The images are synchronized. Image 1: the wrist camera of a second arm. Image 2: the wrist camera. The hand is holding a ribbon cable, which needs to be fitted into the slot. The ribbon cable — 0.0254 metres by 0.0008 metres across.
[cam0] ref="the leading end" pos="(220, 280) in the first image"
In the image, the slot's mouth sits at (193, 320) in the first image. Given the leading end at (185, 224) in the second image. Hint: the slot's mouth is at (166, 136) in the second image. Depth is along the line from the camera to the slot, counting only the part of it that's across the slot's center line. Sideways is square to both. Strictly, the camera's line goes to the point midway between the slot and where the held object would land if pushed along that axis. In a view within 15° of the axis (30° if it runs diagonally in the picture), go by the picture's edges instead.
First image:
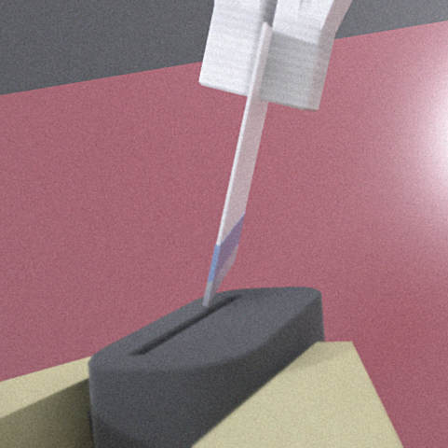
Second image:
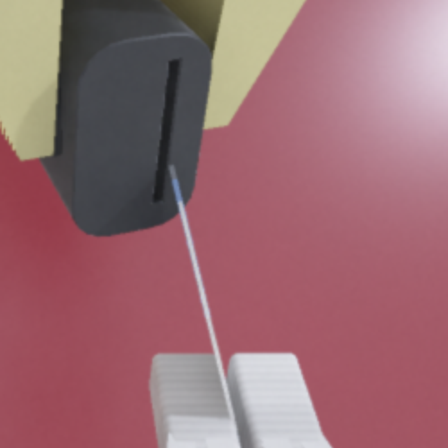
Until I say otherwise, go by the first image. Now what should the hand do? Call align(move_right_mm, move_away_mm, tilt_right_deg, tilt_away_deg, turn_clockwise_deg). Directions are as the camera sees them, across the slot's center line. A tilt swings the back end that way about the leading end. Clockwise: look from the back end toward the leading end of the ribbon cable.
align(-4.5, -17.7, -14, 9, 17)

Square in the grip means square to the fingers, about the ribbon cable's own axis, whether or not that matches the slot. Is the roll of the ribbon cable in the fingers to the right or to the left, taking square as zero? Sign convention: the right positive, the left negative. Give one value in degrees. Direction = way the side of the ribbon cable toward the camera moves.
+17.0

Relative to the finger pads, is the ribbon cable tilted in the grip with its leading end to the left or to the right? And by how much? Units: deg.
0.0 deg
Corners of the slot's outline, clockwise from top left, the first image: (129, 354), (230, 296), (240, 295), (142, 354)
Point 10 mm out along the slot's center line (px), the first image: (188, 253)
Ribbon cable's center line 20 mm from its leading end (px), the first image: (243, 172)
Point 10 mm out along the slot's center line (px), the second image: (194, 170)
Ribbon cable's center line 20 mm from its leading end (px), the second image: (205, 304)
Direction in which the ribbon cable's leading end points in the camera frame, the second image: [0.00, -0.61, 0.80]
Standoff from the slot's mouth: 1.9 mm
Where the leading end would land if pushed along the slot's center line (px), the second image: (180, 218)
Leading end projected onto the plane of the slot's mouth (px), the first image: (221, 290)
